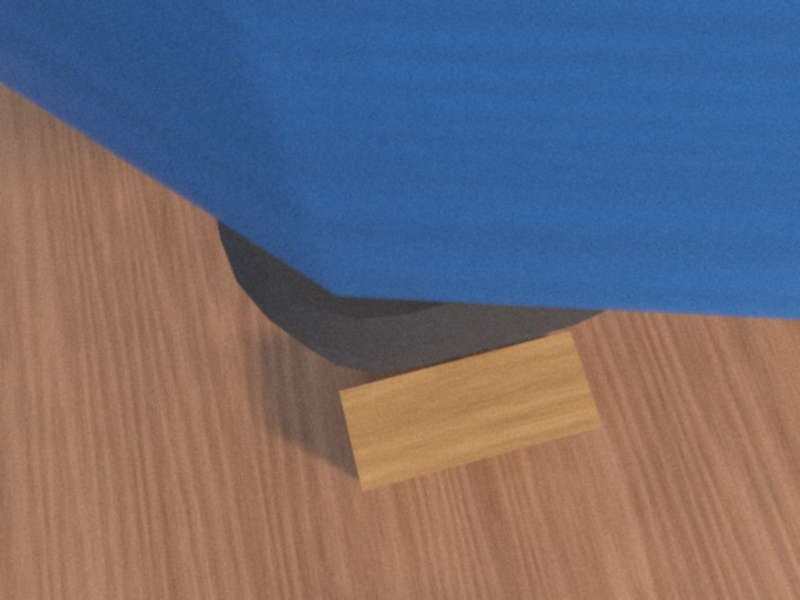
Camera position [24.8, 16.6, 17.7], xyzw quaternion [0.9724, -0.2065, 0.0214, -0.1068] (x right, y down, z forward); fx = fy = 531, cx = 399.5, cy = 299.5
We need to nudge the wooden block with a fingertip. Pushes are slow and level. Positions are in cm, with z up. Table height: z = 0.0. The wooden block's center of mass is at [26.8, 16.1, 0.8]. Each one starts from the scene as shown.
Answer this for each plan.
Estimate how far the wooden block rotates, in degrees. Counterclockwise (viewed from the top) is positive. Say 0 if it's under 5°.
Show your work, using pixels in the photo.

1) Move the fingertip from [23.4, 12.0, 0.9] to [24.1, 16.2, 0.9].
Center of mass: [466, 409]
Path: [422, 587] to [385, 439]
Looking along the push, its line passes 2.6 cm left of the center of mass.
Pushing on the left turns it clockwise.
Answer: -21

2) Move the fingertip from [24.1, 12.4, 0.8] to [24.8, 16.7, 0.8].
Center of mass: [466, 409]
Path: [436, 563] to [399, 416]
Looking along the push, its line passes 2.1 cm left of the center of mass.
Pushing on the left turns it clockwise.
Answer: -29
